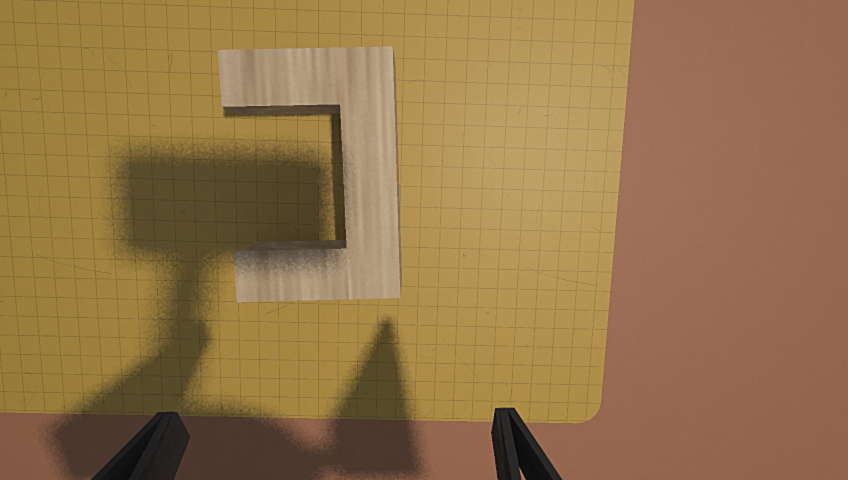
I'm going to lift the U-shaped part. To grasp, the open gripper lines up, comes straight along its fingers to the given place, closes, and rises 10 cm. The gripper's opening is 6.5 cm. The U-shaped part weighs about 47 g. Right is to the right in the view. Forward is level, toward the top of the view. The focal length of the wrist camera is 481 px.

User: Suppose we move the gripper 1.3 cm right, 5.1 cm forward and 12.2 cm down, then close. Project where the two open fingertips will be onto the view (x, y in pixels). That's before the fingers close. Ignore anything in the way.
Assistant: [336, 177] and [481, 176]

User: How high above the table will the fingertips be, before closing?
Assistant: -2.2 cm

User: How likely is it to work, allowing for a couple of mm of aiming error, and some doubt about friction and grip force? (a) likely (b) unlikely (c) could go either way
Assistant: b

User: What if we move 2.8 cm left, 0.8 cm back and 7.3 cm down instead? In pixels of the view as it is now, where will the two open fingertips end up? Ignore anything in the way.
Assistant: [202, 341] and [382, 339]

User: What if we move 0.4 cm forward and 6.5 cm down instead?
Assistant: [273, 315] and [463, 313]
